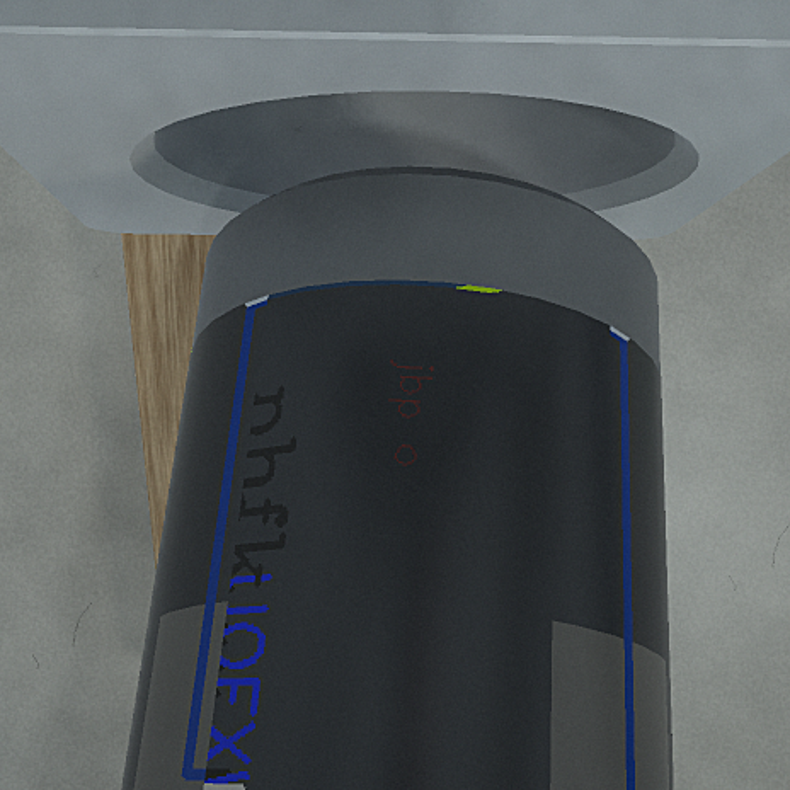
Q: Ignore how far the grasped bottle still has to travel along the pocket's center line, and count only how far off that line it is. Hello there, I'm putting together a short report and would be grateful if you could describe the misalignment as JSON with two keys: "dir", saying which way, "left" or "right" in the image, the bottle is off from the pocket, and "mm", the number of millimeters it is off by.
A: {"dir": "right", "mm": 2}
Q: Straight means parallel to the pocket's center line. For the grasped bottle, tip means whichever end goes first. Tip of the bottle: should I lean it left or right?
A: Left.
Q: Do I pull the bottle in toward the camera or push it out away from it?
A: Pull it in toward the camera, 4 mm.
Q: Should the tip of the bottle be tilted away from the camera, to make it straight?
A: No
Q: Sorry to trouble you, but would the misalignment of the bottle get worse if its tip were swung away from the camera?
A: Yes
